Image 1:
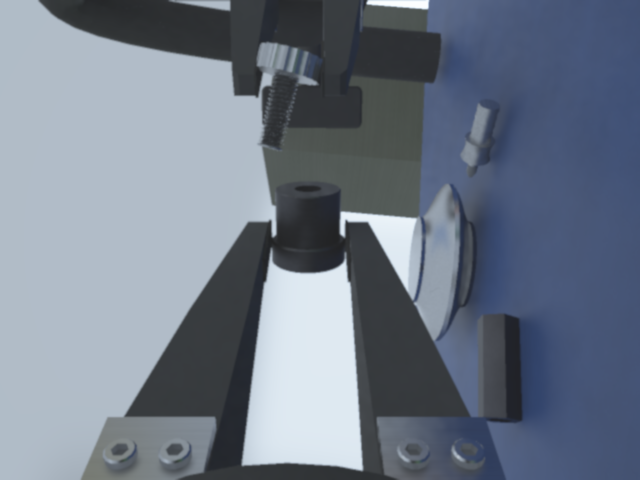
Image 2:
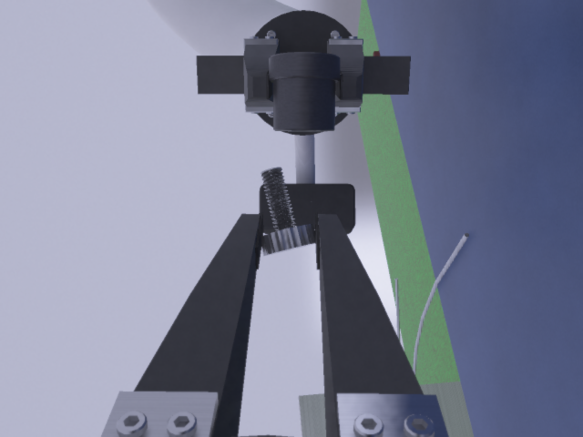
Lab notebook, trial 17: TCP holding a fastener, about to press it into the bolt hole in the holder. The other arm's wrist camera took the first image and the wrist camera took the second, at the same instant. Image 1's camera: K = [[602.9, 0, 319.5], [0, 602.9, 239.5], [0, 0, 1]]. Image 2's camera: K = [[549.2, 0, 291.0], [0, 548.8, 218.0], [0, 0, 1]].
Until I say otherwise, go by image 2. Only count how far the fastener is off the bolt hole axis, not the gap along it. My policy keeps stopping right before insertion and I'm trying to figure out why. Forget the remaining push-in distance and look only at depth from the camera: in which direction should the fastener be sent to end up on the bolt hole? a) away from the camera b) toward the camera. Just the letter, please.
b
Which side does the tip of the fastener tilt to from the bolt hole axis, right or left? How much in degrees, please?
14 degrees left
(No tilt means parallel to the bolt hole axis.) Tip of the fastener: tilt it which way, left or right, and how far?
14° to the right
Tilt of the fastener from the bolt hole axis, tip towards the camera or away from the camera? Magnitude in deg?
13 degrees away
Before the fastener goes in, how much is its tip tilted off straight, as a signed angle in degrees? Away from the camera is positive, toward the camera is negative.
+13°
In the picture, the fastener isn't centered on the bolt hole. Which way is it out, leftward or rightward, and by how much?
Leftward, 11.3 mm
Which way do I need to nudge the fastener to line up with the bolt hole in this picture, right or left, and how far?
Right, 11.3 mm
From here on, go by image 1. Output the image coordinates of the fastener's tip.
(269, 148)
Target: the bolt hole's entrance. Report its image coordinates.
(308, 188)
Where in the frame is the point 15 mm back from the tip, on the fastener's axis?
(281, 98)
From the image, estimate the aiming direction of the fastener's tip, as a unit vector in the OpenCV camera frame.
[-0.25, 0.96, 0.11]
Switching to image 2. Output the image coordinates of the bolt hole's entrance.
(304, 130)
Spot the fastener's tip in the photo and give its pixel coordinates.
(271, 170)
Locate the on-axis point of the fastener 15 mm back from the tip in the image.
(281, 211)
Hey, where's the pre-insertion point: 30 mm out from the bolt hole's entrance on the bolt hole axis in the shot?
(303, 219)
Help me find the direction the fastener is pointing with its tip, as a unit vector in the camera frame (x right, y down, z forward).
[-0.24, -0.97, 0.08]
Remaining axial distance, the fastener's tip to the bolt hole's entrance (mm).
13.4 mm
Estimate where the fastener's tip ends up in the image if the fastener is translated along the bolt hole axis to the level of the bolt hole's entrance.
(271, 131)
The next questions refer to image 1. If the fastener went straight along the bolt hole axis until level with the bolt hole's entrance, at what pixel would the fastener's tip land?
(270, 191)
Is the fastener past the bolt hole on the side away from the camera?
No
